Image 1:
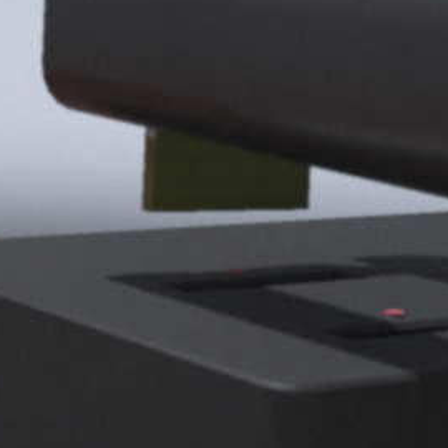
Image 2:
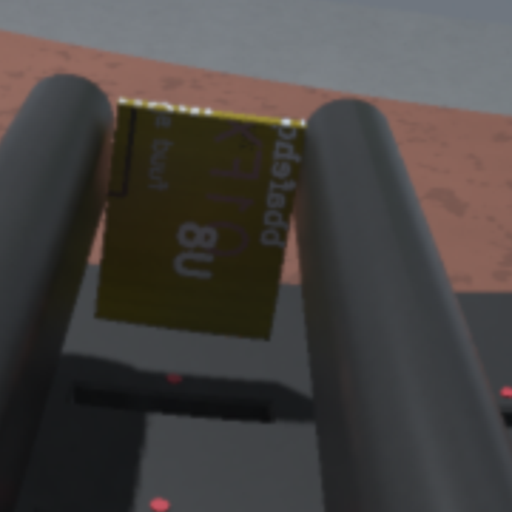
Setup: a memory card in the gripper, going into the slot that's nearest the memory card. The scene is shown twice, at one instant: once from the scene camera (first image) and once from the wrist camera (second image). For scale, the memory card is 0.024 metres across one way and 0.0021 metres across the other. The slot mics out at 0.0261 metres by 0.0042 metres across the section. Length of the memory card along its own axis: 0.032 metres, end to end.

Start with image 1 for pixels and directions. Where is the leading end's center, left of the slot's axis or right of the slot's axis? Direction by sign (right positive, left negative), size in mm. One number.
-5.0
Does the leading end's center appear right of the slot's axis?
No
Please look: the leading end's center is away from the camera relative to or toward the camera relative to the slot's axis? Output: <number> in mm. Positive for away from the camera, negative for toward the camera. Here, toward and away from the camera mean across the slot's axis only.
6.7
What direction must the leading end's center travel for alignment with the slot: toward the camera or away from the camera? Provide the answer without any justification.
Toward
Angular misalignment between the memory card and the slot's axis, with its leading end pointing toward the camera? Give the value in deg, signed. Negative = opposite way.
3
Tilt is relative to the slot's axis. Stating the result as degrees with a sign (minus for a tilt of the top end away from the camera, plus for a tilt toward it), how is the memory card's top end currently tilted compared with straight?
-3°
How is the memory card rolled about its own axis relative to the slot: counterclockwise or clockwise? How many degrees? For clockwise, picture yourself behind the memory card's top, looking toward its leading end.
0°
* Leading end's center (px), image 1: (226, 210)
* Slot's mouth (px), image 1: (266, 281)
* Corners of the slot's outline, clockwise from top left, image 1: (166, 284), (339, 271), (363, 277), (188, 291)
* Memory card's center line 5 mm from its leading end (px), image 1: (228, 169)
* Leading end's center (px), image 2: (182, 328)
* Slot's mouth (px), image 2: (171, 403)
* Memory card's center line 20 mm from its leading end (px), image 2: (200, 198)
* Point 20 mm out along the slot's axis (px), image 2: (184, 277)
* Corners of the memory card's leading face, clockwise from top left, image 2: (95, 312), (269, 334), (269, 341), (93, 319)
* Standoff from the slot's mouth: 7.2 mm
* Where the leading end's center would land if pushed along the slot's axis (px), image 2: (177, 369)
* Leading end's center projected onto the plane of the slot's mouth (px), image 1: (224, 268)
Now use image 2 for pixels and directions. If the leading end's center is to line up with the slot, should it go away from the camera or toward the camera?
Toward
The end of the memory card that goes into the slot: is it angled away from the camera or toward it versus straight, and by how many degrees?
Toward the camera, 2°
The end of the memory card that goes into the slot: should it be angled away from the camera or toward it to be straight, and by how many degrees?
Away from the camera, 2°
